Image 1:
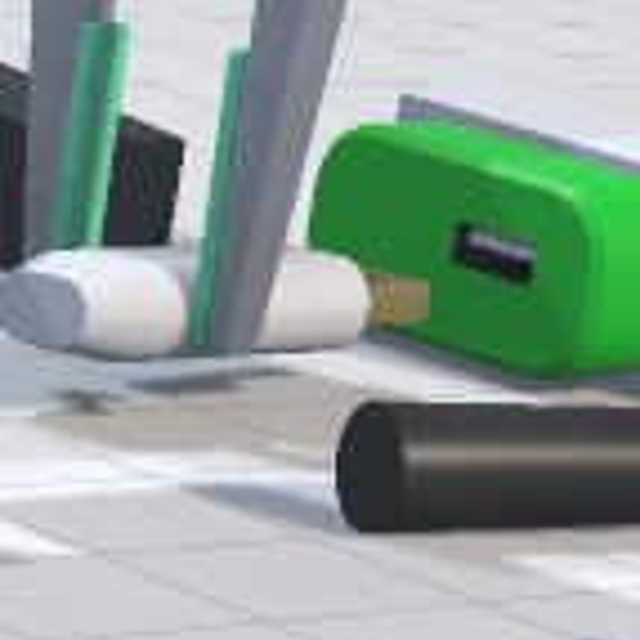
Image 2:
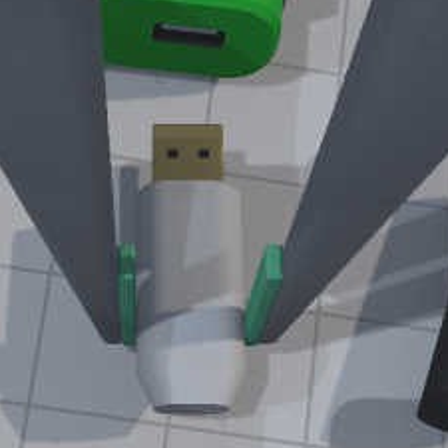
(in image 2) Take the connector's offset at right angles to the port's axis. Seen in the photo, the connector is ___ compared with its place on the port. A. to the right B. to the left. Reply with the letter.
A
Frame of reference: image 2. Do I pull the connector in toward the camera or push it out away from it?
Pull it in toward the camera, 3.6 mm.
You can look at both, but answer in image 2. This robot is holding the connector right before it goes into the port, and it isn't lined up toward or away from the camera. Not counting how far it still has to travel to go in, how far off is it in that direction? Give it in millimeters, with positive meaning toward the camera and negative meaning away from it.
-3.6 mm
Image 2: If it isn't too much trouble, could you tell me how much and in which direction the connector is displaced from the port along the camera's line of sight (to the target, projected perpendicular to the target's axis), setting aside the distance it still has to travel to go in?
3.6 mm away from the camera
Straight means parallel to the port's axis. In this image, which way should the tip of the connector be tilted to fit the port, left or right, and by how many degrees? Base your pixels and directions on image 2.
Right, 5 degrees
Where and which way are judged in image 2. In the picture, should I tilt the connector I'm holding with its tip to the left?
No
